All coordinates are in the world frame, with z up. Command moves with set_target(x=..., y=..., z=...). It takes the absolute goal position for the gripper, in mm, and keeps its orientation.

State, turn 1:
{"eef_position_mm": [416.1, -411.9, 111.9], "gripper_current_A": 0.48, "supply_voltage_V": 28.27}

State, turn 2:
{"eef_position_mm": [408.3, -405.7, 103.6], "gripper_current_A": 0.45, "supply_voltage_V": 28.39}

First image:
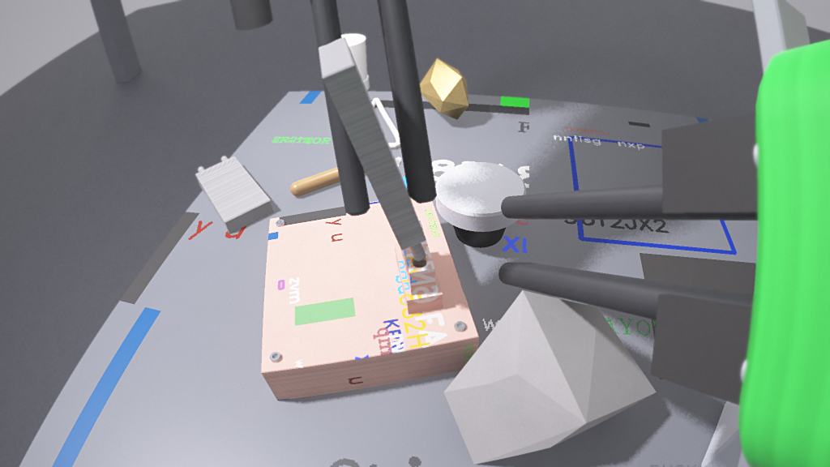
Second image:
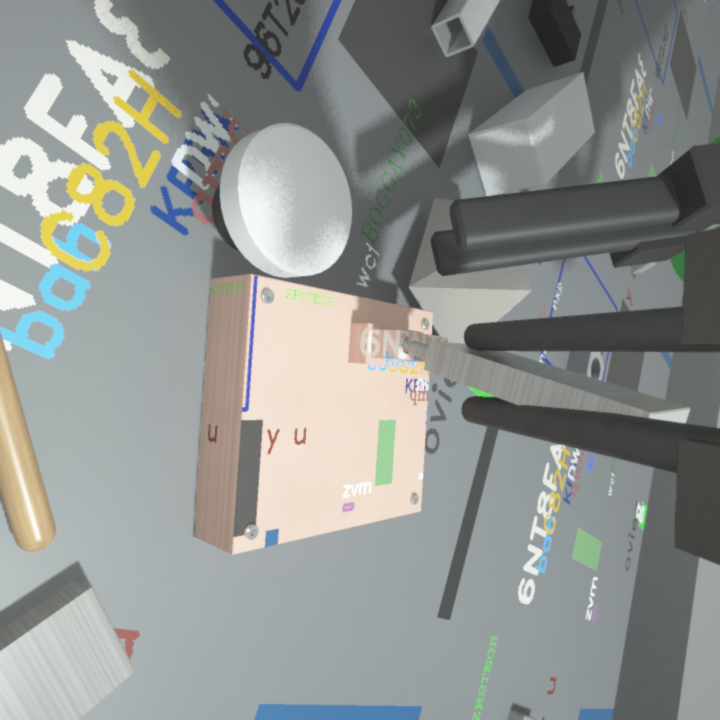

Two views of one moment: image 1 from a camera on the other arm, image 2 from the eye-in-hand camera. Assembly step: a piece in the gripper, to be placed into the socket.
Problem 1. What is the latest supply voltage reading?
28.39 V
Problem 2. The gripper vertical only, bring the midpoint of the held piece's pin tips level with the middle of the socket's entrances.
set_target(x=408.3, y=-405.7, z=102.0)
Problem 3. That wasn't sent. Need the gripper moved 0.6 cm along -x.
set_target(x=402.3, y=-405.7, z=103.6)
